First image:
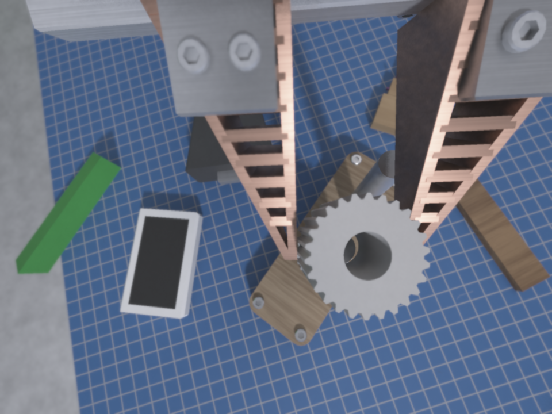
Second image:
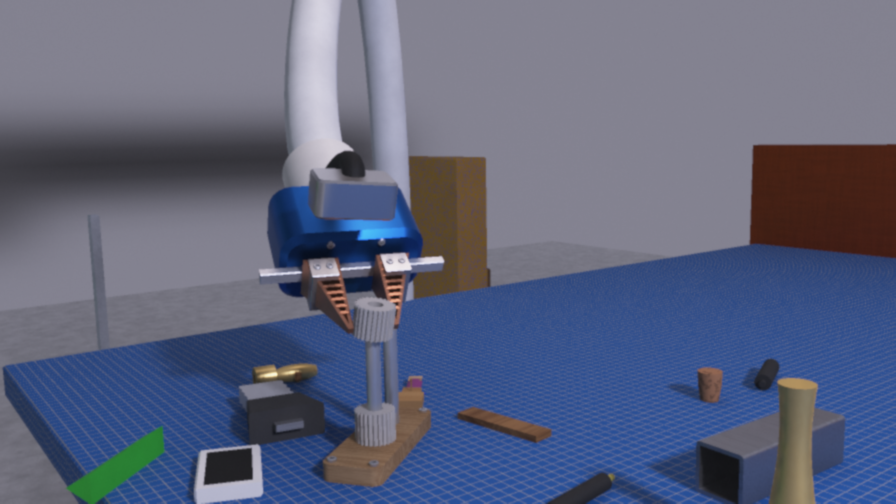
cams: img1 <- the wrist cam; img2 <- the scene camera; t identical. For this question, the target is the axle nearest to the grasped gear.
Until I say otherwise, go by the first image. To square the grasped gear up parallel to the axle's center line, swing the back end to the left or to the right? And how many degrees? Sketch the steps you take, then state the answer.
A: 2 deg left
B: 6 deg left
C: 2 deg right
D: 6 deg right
Leading end at [340, 246]
10 mm back along its center line: [352, 250]
If it were straight, that would be at [347, 243]
The difference has a component of 4.4 px to the right
At about 4.24 px/mm, that's 4.4 / 4.24 = 1.0 mm
Its back end leans asin(1.0 / 10) = 6° that way, so its leading end points to the left
So: B

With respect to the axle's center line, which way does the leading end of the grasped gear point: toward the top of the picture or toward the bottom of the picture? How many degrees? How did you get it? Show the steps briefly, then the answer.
Leading end at [340, 246]
10 mm back along its center line: [352, 250]
If it were straight, that would be at [347, 243]
The difference has a component of 7.1 px toward the bottom of the picture
At about 4.2 px/mm, that's 7.1 / 4.2 = 1.7 mm
Its back end leans asin(1.7 / 10) = 10° that way, so its leading end points toward the top of the picture
So: 10 deg up

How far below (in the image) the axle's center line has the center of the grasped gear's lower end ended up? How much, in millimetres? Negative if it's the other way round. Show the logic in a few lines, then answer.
Leading end at [340, 246], axle at [339, 247]
Gap along the axis ≈ 3.9 mm
Pushed straight on, it lands at [338, 247]
Its miss has a component of 0.5 px toward the top of the picture
Scale that way ≈ 3.45 px/mm
Offset = 0.5 / 3.45 = 0.1 mm
So: -0.1
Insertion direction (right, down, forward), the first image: [0.08, 0.21, 0.98]
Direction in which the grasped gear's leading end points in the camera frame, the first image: [-0.03, 0.04, 1.00]
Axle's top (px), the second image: [372, 340]
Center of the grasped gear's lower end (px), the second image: [371, 334]
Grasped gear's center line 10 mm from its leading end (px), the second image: [373, 319]
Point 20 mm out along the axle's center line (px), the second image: [371, 308]
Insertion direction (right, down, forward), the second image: [0.02, 0.99, 0.14]
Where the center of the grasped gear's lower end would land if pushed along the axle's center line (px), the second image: [372, 340]
